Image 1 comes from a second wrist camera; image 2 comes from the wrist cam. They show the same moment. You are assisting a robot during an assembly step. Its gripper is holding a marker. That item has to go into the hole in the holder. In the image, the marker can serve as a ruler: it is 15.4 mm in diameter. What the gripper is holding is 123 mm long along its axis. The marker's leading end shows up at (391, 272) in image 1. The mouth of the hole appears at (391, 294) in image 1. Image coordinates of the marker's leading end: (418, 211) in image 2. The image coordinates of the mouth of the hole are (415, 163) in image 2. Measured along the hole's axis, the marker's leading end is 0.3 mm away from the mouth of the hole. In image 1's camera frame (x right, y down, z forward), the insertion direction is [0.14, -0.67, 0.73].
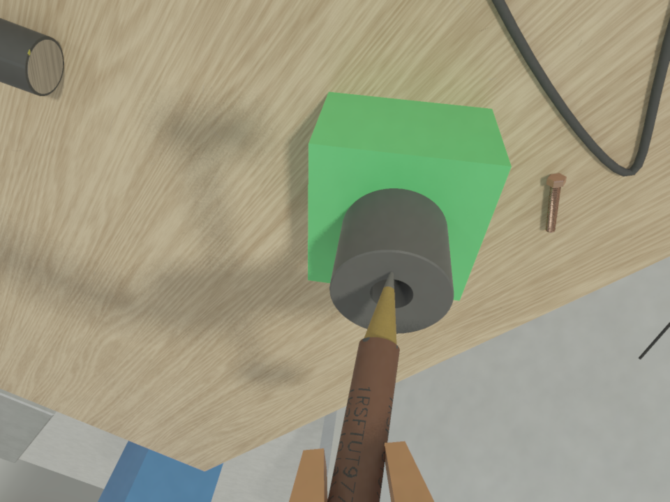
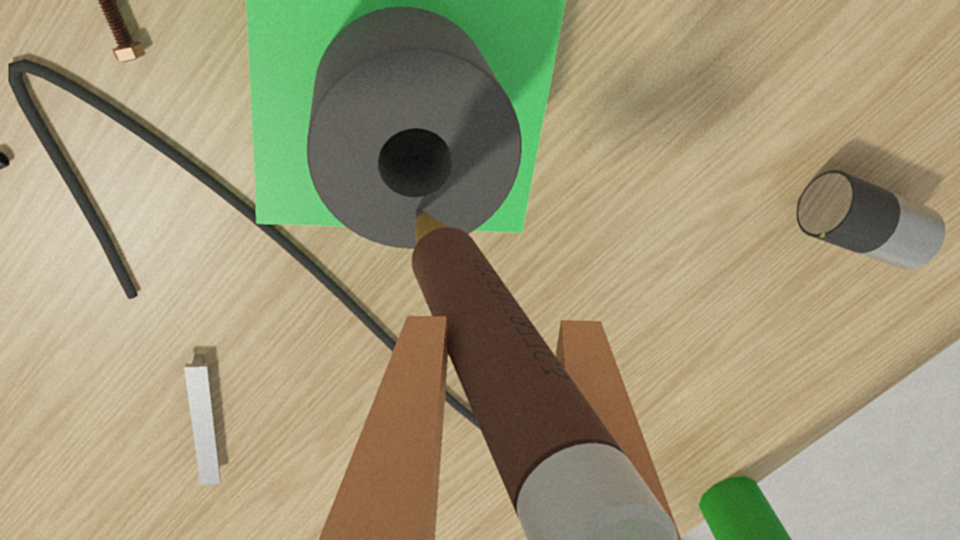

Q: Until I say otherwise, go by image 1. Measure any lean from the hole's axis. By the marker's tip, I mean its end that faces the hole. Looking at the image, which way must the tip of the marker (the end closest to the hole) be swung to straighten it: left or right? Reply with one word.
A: left
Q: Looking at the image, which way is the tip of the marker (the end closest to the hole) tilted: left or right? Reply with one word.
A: right
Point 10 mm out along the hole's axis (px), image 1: (390, 311)
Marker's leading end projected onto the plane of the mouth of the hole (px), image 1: (391, 272)
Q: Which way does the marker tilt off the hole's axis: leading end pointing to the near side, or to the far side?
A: Near side
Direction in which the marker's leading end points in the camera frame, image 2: [-0.25, -0.39, 0.89]
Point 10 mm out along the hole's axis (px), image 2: (418, 180)
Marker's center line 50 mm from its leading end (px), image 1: (372, 386)
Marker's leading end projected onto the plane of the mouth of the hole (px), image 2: (418, 210)
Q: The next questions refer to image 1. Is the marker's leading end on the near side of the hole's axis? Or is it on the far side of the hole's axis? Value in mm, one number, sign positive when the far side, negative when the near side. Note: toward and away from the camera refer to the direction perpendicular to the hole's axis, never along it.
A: -14
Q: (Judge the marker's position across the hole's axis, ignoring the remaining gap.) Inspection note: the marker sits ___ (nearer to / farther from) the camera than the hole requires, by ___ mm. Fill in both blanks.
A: Nearer to, 14 mm
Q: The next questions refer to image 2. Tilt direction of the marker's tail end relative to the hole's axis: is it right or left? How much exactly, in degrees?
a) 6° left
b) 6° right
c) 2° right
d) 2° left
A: b
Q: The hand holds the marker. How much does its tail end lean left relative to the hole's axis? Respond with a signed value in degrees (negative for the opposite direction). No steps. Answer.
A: -6
